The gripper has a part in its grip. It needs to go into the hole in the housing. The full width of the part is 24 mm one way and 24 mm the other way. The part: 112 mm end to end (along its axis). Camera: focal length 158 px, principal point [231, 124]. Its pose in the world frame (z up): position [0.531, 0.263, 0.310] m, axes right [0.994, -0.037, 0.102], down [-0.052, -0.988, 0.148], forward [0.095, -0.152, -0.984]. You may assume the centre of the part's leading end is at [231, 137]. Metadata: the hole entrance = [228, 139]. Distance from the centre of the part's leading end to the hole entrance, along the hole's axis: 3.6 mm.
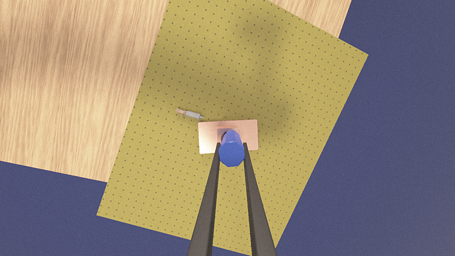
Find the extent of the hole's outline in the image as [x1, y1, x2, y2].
[221, 131, 235, 146]
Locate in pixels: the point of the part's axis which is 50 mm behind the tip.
[231, 142]
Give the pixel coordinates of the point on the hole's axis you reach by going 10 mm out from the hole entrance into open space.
[228, 139]
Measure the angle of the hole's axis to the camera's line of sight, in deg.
10°
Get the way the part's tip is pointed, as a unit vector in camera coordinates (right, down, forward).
[0.00, -0.06, 1.00]
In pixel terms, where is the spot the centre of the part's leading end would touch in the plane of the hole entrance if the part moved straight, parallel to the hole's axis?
[231, 137]
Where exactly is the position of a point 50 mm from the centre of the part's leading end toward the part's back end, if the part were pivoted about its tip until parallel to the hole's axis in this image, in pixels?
[235, 142]
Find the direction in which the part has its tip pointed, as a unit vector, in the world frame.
[0.10, -0.09, -0.99]
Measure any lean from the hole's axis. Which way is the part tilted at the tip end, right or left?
Right
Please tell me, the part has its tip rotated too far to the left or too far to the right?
Too far to the right.
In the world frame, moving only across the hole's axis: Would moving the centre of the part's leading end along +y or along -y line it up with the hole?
-y
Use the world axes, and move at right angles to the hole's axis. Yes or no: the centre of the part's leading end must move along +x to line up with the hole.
no
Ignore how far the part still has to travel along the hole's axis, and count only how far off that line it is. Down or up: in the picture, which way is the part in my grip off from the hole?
up
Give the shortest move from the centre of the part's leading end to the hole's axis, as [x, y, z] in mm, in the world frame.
[-5.3, -2.8, 0.3]
